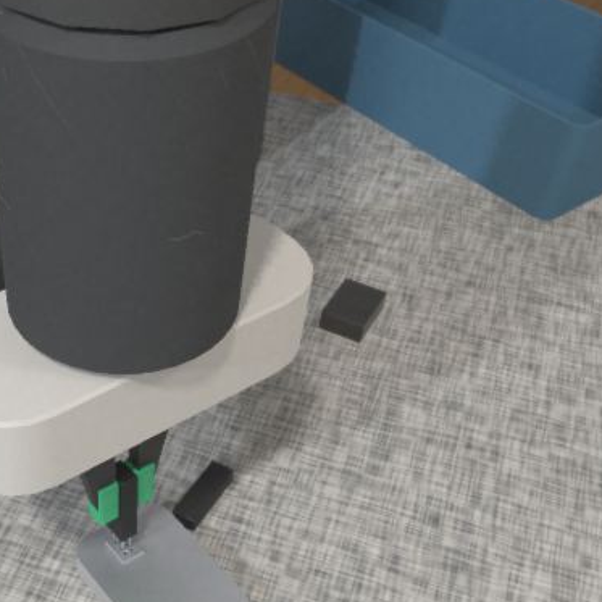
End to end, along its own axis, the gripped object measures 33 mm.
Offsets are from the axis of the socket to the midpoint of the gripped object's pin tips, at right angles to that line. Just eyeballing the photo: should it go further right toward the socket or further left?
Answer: It should go further right.
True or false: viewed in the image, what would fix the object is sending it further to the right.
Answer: True
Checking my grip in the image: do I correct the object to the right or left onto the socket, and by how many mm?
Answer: Right, 1 mm
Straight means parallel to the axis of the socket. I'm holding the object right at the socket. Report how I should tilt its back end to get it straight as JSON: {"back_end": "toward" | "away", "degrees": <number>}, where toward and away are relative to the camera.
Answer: {"back_end": "toward", "degrees": 2}
